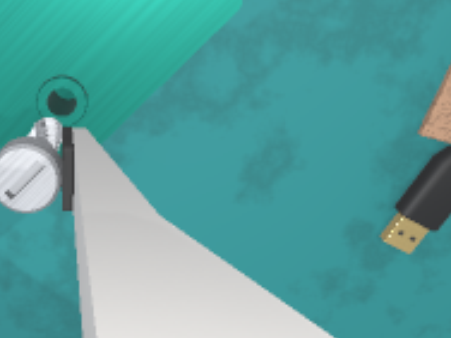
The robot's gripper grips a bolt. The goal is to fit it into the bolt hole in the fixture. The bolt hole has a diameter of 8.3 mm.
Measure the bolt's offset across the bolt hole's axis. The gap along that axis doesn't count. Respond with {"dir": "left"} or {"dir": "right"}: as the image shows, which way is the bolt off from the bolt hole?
{"dir": "left"}
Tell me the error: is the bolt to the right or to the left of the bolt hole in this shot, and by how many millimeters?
To the left, 1.4 millimeters
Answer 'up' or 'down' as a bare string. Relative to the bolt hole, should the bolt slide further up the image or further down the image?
up
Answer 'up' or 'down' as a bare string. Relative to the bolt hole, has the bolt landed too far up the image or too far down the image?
down
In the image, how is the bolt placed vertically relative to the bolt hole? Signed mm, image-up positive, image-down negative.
-2.5 mm
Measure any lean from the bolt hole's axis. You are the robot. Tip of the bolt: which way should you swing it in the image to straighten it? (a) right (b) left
b
